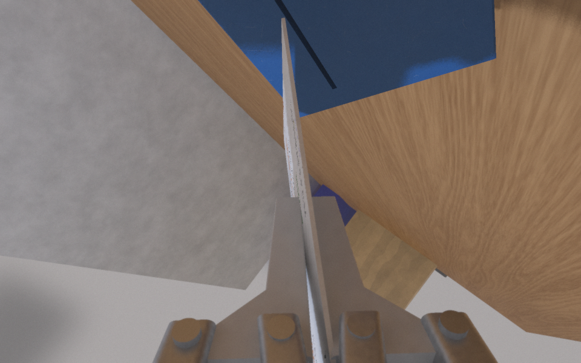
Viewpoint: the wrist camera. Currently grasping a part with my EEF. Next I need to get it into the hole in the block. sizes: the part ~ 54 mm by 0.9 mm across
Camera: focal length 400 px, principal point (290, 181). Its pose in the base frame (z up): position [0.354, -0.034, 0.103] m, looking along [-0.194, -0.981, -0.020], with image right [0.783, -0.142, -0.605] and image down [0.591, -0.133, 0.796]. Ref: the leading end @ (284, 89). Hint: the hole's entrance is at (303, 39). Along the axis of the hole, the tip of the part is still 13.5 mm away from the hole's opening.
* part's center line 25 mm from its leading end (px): (293, 159)
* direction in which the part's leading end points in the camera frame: [-0.11, -0.88, 0.45]
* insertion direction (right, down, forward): [-0.03, -0.91, 0.41]
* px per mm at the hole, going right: 3.3
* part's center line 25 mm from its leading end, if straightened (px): (286, 161)
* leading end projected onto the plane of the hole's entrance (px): (283, 55)

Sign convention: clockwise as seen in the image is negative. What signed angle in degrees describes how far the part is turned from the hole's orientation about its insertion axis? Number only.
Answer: -26.8

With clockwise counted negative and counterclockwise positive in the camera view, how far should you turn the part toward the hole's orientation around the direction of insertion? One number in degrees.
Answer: +26.8°

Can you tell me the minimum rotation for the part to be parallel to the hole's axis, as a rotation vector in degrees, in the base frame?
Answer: [2, -5, 0]

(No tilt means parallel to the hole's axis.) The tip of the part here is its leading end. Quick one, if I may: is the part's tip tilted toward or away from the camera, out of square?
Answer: Away

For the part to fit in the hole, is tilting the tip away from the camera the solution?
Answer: No

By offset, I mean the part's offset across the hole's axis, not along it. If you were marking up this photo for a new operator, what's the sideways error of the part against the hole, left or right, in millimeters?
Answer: Left, 6.5 mm

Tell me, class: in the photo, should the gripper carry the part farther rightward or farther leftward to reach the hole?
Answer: It should carry it farther rightward.

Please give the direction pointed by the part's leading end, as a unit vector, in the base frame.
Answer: [-0.70, -0.31, -0.65]

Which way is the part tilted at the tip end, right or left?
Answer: Left

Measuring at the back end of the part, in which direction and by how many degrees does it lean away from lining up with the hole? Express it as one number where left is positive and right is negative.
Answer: -4.7°

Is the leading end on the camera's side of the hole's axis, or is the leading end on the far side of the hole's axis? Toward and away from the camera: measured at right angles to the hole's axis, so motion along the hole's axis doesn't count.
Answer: far side

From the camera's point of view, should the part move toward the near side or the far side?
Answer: Toward the near side.

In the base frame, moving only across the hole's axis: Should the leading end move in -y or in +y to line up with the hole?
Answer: +y

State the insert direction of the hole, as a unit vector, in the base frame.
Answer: [-0.64, -0.28, -0.71]
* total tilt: 5.3°
